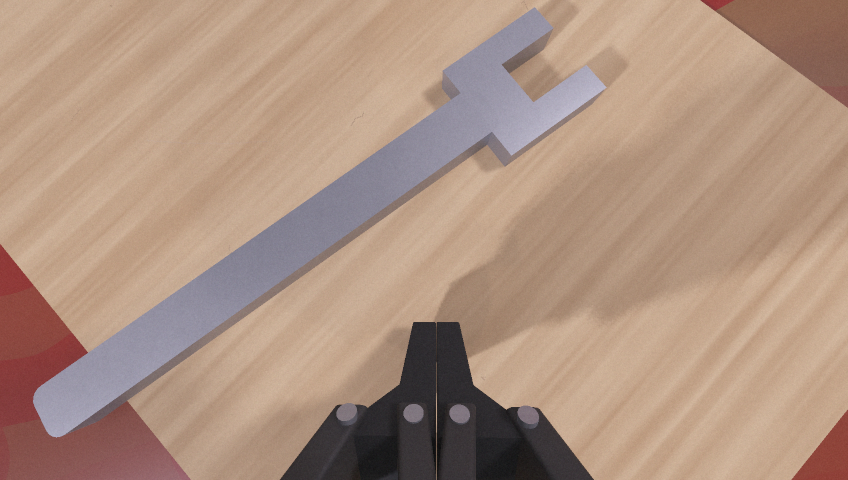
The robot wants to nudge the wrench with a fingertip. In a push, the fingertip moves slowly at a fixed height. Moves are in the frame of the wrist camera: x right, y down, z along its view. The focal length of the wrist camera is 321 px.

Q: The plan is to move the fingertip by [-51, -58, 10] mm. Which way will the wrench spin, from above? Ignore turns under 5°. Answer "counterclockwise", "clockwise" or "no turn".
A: clockwise

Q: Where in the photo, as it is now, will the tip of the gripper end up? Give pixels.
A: [298, 177]

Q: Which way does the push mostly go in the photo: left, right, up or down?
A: up

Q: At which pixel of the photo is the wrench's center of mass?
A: [346, 209]

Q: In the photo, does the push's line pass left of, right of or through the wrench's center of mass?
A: Left of it

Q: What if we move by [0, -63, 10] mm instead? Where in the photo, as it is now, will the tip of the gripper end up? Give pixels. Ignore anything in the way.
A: [435, 163]

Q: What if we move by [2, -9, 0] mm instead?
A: [441, 316]
